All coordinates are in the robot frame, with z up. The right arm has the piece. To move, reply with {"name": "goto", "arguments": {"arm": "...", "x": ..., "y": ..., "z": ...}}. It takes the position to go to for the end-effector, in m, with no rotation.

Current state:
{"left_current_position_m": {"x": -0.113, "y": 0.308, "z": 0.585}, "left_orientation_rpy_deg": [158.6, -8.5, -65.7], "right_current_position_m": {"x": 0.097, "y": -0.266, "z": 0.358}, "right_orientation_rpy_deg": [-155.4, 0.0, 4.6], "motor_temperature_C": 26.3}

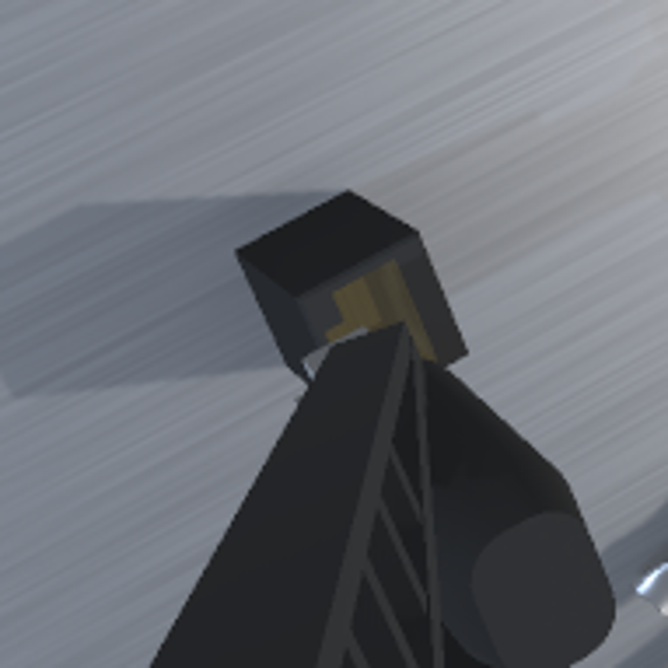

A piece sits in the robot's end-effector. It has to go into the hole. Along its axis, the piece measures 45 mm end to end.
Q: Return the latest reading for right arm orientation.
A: [-155.4, 0.0, 4.6]
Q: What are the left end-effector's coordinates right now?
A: {"x": -0.113, "y": 0.308, "z": 0.585}
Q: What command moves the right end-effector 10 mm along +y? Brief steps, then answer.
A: Now at {"x": 0.097, "y": -0.266, "z": 0.358}
Move by {"x": 0.000, "y": 0.010, "z": 0.000}
x: 0.097 + 0.000 = 0.097
y: -0.266 + 0.010 = -0.256
z: 0.358 + 0.000 = 0.358
Answer: {"name": "goto", "arguments": {"arm": "right", "x": 0.097, "y": -0.256, "z": 0.358}}
